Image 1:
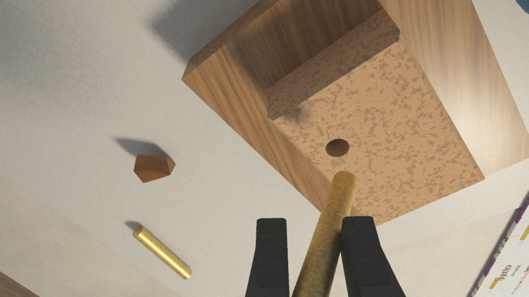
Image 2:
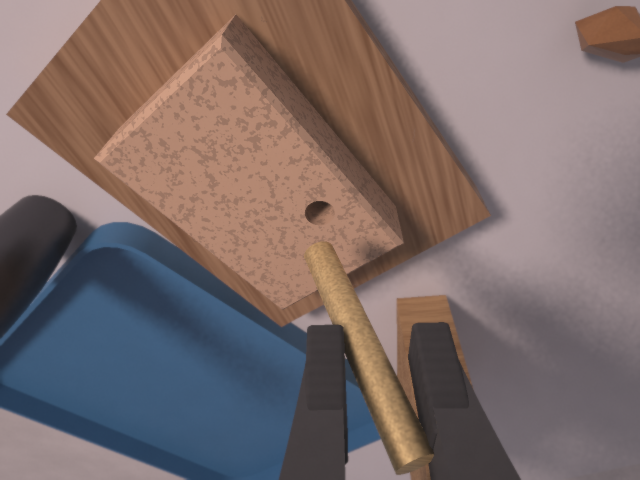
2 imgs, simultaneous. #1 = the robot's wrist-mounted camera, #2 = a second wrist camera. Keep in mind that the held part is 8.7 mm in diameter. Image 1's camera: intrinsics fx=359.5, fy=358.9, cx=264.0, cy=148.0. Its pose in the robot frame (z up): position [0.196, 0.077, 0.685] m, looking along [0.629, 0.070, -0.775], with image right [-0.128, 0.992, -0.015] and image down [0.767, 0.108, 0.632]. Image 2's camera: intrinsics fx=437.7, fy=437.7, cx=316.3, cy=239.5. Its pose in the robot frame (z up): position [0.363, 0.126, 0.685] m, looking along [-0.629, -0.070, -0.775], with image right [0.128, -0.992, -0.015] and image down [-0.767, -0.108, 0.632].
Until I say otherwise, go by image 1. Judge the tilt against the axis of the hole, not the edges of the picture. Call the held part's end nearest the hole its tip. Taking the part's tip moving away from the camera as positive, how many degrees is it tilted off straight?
13°

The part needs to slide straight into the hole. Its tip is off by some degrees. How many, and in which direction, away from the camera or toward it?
13 degrees, away from the camera.
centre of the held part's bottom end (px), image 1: [345, 180]
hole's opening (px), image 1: [337, 148]
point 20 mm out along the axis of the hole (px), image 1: [345, 183]
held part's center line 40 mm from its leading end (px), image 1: [320, 263]
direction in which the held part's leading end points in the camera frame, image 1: [0.35, -0.49, 0.80]
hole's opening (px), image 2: [319, 213]
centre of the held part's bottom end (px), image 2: [318, 252]
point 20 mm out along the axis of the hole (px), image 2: [319, 255]
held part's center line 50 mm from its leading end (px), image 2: [396, 422]
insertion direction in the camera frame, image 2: [0.01, -0.63, 0.77]
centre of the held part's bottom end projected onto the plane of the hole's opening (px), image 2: [319, 213]
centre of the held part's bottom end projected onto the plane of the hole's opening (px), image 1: [337, 148]

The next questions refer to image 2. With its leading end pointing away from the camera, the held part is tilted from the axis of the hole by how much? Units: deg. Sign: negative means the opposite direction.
-7

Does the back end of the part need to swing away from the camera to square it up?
No

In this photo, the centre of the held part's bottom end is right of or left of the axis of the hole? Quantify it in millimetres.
0 mm
